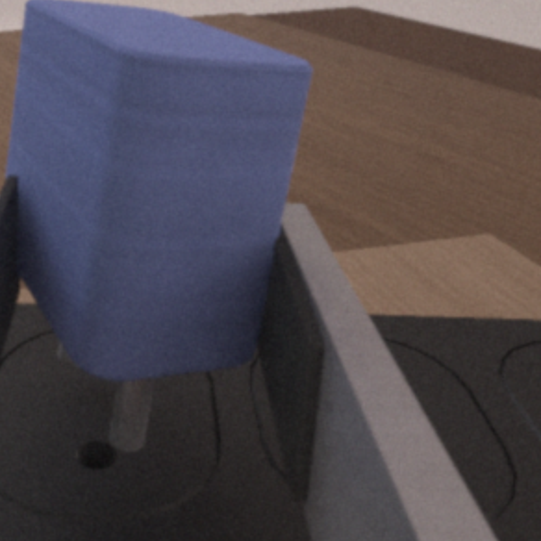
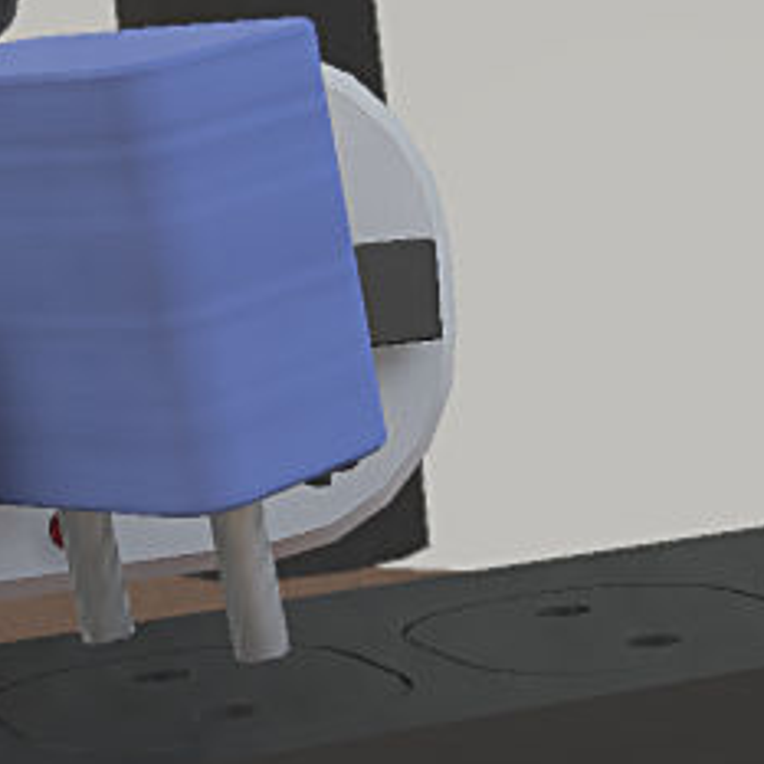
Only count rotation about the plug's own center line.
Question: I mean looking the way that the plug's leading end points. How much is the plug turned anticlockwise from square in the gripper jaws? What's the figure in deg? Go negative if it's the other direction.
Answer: 25
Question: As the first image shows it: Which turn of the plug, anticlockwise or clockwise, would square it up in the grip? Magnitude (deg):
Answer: Clockwise, 25°
